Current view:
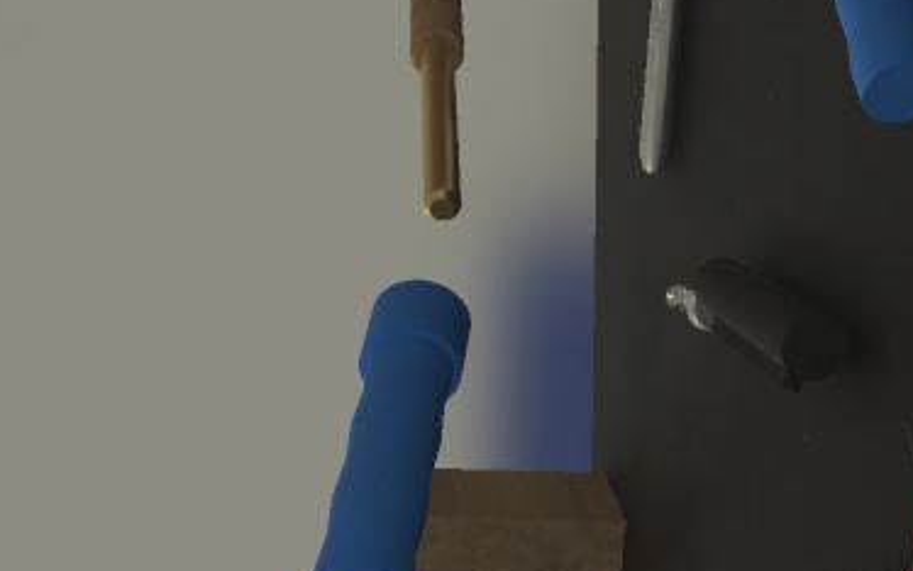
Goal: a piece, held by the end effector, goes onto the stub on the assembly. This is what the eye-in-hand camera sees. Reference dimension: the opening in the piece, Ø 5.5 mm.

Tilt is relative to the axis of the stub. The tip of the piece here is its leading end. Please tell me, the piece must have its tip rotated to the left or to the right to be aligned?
To the left.

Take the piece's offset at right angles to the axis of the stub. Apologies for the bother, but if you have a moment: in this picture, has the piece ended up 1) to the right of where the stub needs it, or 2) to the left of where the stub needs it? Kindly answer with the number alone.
2

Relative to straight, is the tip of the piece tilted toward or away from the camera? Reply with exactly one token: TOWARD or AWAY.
AWAY
